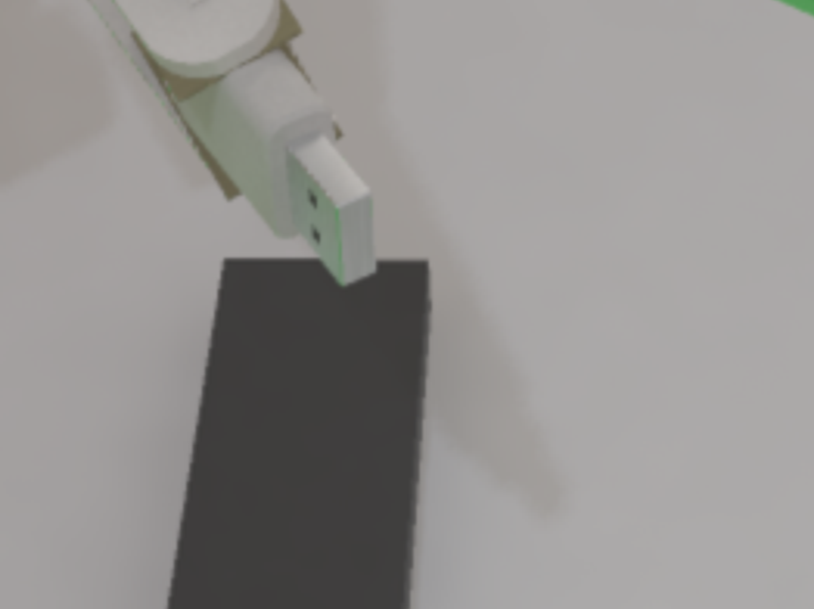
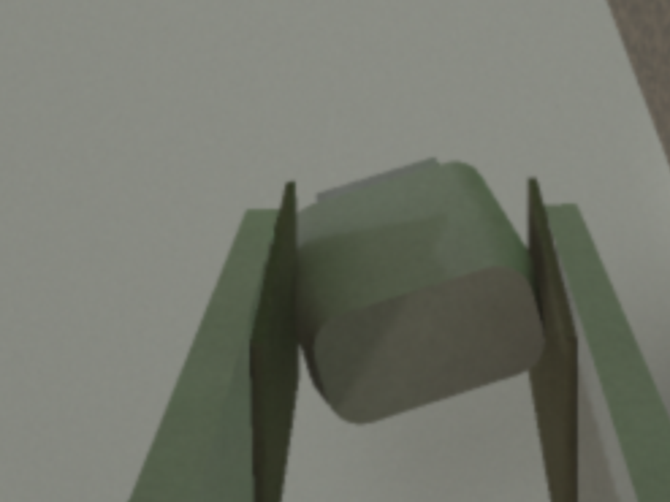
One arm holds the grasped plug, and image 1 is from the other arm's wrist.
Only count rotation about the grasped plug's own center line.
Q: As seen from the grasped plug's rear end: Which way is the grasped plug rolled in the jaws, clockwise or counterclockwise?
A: Counterclockwise

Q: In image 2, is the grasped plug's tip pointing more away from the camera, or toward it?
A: Away
